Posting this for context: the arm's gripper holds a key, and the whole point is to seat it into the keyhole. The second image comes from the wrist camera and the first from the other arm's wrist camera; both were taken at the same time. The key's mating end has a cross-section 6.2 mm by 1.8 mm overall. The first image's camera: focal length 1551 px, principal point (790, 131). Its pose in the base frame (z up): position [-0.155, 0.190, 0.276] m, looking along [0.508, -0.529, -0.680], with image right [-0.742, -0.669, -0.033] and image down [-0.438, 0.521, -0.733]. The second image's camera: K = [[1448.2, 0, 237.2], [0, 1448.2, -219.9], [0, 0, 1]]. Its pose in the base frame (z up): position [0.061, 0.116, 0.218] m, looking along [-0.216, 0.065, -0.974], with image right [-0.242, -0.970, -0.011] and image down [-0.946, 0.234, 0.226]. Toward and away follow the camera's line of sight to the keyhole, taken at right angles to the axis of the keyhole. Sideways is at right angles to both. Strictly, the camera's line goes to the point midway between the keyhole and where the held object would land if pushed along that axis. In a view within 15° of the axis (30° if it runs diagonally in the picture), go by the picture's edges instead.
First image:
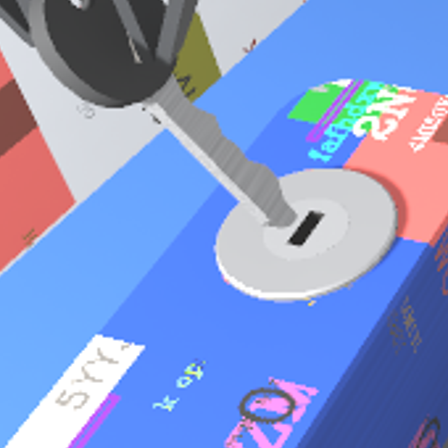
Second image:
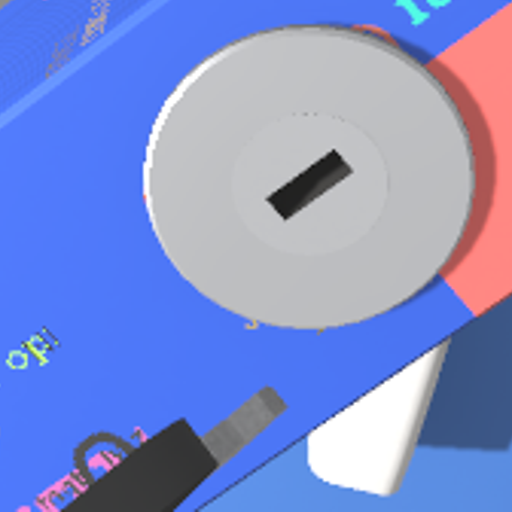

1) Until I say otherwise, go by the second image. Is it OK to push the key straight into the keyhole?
Not yet. Tilt the key's back end 18° right and 23° to the far side, pivoting on its leading end. Roll it 8° clockwise, as seen from its back end. Shift the key 4 mm right and 10 mm to the near side. Then push it straight in.
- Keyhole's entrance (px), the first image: (306, 228)
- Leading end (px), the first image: (290, 222)
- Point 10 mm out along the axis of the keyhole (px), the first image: (288, 179)
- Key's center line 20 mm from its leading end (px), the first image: (187, 115)
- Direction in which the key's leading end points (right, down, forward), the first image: [0.50, 0.71, 0.49]
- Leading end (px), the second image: (270, 404)
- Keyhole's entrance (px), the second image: (309, 184)
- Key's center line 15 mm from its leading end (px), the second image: (195, 463)
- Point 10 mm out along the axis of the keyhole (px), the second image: (314, 254)
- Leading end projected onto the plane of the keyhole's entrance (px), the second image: (269, 305)
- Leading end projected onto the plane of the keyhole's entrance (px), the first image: (312, 282)
